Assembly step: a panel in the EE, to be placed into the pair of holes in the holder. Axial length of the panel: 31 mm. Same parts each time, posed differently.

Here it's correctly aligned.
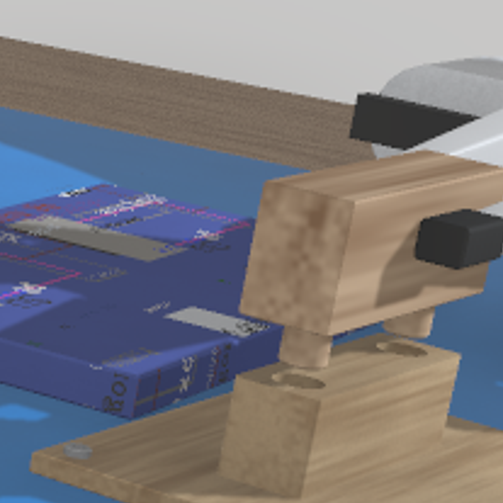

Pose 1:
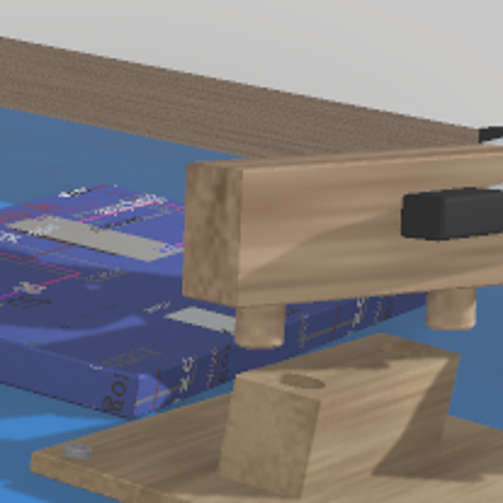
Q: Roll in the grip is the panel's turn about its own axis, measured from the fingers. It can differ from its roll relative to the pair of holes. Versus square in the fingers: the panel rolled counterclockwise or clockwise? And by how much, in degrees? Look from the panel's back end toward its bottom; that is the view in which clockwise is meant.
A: 13° clockwise

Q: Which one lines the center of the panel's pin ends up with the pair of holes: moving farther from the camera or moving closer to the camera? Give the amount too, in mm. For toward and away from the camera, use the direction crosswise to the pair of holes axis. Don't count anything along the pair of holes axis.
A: 3.4 mm farther
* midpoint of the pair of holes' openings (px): [351, 364]
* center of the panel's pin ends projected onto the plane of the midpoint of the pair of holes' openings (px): [348, 368]

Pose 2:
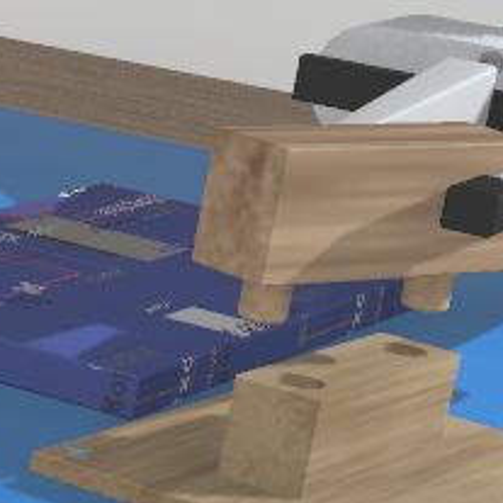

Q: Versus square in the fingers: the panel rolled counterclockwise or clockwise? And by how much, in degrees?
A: 23° clockwise

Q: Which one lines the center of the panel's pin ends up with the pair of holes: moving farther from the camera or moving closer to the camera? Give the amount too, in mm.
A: 6.7 mm farther
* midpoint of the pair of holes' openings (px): [351, 364]
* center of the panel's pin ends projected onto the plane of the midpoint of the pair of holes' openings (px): [332, 370]

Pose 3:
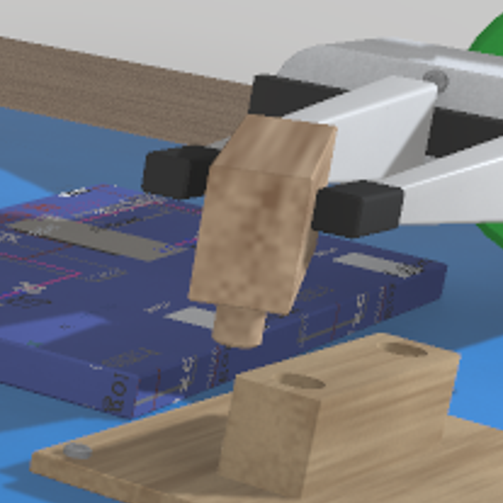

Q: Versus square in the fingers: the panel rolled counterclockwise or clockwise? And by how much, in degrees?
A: 23° counterclockwise
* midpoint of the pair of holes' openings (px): [351, 364]
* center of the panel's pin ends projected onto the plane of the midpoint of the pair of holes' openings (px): [241, 346]

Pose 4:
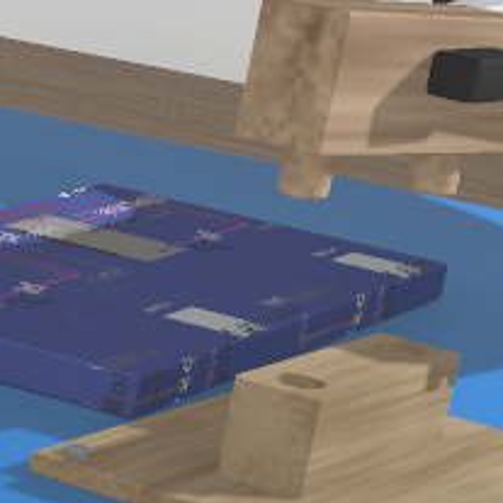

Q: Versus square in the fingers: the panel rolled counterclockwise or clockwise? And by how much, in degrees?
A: 0°

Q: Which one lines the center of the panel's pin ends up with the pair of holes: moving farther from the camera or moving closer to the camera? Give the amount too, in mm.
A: 7.8 mm farther
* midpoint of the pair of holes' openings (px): [351, 364]
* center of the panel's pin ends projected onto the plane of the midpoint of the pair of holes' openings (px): [330, 372]

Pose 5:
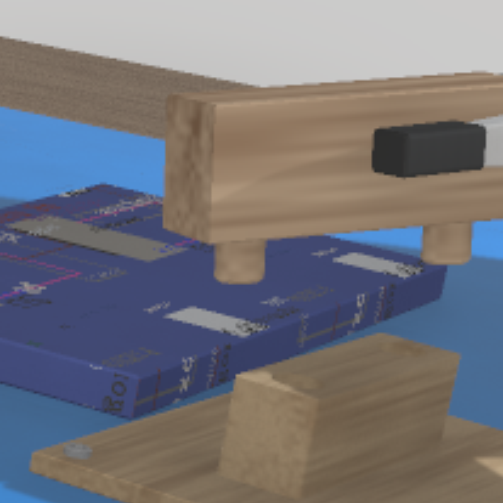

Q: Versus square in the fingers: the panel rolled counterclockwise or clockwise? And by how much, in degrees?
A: 8° clockwise

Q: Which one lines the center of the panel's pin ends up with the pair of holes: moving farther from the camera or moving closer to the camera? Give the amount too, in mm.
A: 7.7 mm farther
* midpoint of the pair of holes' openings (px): [351, 364]
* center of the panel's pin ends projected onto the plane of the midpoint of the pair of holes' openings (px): [322, 370]
